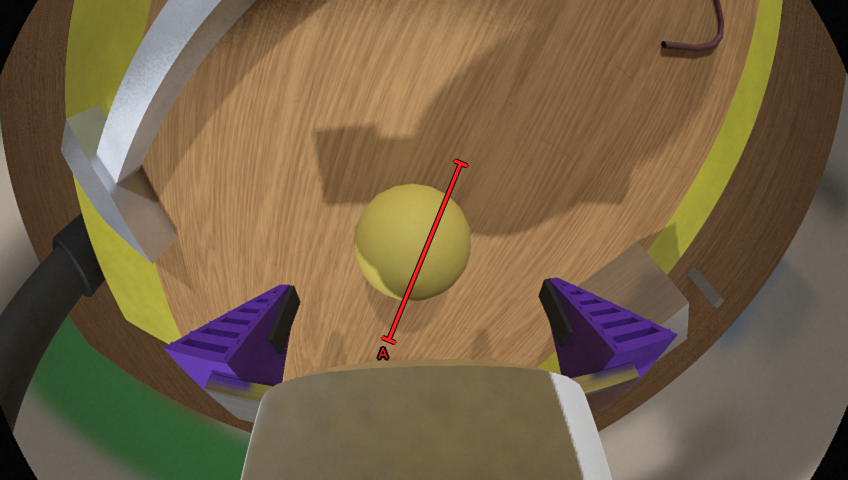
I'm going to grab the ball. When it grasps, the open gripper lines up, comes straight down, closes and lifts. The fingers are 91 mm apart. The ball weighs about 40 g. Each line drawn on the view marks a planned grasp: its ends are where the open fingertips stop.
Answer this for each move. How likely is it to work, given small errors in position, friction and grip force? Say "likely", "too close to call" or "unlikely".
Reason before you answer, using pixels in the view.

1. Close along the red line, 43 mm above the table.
Open fingertips: [388, 340] and [460, 163]
Way in: clear.
The fingers overlap it by 7 mm from their tips.
They meet a corner or a slope.
That's too steep for friction to hold.
Answer: unlikely
